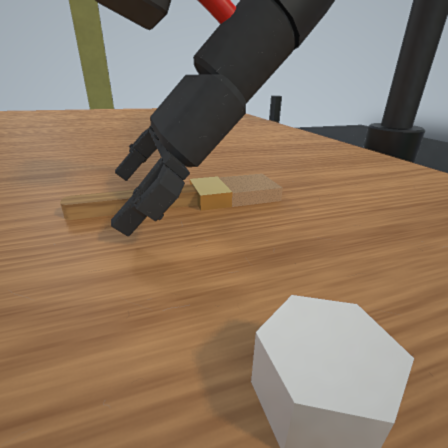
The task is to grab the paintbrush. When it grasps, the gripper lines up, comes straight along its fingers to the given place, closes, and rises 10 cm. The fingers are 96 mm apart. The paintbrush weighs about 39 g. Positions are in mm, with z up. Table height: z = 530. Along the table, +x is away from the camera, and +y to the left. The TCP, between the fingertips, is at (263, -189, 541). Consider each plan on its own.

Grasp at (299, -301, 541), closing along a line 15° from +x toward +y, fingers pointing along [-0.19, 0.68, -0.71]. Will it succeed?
Yes.

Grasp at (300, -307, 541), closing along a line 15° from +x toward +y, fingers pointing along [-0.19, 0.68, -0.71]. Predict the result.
It's held firmly, and lifts cleanly.

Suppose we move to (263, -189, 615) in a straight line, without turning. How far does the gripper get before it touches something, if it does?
All the way

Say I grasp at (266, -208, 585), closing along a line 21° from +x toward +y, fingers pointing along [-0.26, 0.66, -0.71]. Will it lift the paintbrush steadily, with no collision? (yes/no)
no

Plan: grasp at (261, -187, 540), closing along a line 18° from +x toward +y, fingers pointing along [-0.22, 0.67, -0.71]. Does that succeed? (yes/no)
yes

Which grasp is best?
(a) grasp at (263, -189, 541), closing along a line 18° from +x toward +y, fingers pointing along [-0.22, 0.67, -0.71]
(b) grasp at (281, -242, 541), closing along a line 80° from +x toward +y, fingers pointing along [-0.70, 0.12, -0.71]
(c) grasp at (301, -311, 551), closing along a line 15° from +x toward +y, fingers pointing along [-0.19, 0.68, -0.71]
(a)

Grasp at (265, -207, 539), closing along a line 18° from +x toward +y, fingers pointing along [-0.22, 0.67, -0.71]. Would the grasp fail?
No

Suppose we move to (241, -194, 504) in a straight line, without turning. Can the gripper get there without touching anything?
No.

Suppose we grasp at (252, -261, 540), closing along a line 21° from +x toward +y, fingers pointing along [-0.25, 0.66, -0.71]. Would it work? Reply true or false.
false

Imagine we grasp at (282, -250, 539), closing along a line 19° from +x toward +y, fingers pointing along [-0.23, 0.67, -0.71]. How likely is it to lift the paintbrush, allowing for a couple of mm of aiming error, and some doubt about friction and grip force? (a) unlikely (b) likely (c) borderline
b
